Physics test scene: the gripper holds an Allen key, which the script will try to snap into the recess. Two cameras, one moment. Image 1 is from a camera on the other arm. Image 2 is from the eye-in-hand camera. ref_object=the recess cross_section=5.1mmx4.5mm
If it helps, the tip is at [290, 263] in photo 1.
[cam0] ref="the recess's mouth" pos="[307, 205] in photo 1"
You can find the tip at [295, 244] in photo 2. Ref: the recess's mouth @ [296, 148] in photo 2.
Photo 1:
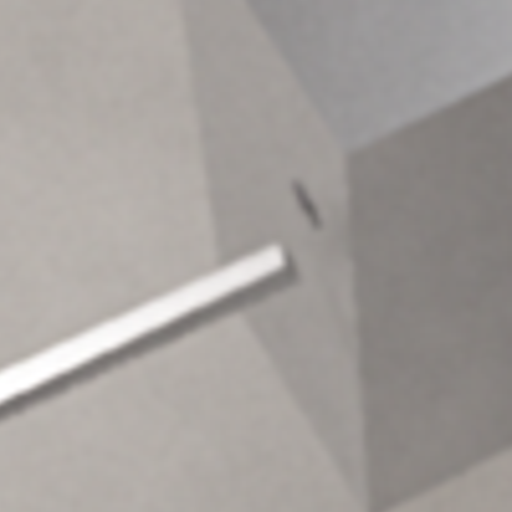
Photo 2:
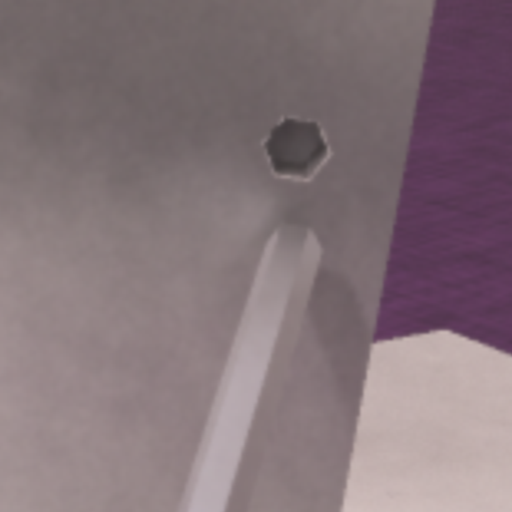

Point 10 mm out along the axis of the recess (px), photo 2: [306, 178]
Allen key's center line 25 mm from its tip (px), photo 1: [51, 375]

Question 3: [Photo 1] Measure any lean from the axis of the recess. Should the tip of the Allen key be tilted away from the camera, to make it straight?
Yes

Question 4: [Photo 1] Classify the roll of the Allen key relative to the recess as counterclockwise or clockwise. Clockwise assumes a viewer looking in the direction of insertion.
Counterclockwise
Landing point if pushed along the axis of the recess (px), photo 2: [292, 236]
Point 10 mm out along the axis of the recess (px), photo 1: [209, 253]

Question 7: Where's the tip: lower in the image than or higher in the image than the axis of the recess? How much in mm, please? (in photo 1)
Lower, 4.0 mm

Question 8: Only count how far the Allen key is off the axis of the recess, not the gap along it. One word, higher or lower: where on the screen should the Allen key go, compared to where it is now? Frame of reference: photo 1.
higher
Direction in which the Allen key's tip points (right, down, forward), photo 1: [0.90, -0.41, -0.13]
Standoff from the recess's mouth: 2.6 mm

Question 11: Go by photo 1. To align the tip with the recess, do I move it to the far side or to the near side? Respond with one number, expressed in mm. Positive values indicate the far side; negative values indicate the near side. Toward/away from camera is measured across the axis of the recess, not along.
-5.7

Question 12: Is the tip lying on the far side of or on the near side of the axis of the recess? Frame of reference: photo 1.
Far side
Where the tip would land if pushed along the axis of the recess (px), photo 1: [314, 250]

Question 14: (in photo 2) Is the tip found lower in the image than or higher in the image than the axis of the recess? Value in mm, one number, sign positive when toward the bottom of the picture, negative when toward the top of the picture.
7.0
